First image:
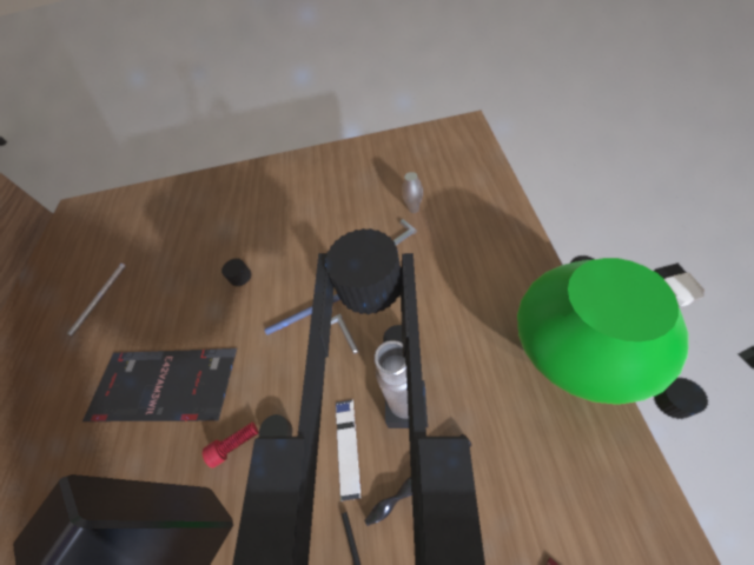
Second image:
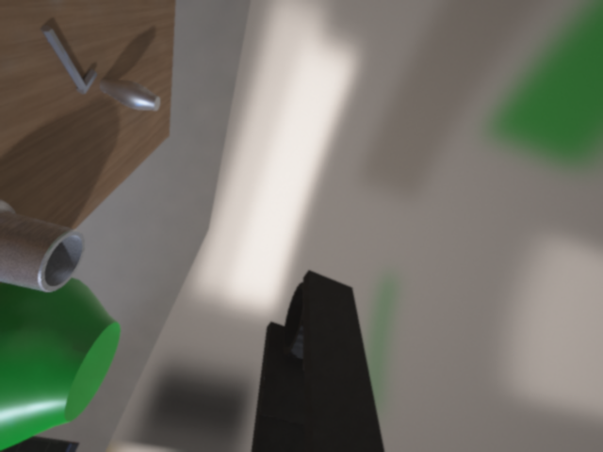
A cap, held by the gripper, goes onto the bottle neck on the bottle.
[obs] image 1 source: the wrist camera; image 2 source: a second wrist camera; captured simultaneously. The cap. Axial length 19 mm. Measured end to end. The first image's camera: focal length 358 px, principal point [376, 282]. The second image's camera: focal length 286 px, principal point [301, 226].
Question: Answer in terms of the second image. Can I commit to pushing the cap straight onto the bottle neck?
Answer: Yes. It's lined up and straight, so push it straight on.
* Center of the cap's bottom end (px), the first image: [369, 285]
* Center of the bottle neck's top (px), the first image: [391, 357]
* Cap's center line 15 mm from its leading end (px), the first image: [363, 262]
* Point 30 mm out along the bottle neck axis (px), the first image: [385, 334]
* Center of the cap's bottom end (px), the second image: [293, 316]
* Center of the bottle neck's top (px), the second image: [64, 260]
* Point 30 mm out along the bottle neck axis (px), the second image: [161, 284]
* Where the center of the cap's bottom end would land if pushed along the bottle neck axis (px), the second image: [64, 260]
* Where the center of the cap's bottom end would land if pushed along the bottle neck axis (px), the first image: [391, 357]
